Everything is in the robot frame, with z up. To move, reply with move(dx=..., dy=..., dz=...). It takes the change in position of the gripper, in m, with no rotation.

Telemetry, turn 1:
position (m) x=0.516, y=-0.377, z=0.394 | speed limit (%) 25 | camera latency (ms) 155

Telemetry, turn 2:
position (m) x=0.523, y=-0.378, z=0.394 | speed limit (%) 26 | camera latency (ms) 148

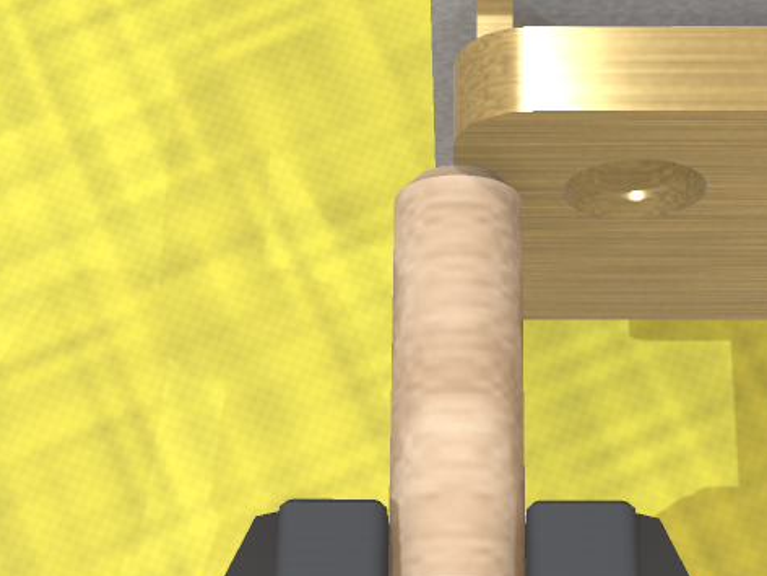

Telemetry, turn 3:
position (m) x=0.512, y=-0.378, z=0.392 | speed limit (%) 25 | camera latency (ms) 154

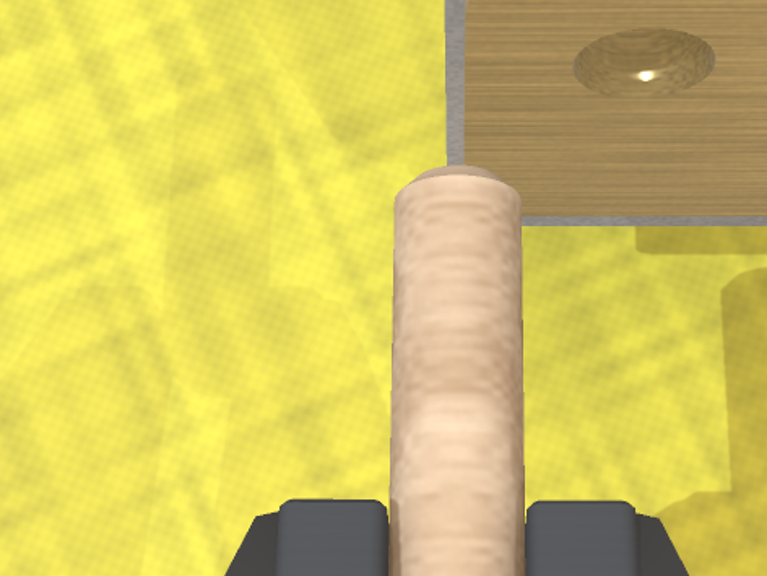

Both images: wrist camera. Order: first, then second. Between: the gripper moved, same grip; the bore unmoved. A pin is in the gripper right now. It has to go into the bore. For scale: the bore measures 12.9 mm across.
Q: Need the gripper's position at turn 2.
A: x=0.523, y=-0.378, z=0.394

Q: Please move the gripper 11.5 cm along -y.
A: move(dx=0.000, dy=-0.115, dz=0.000)
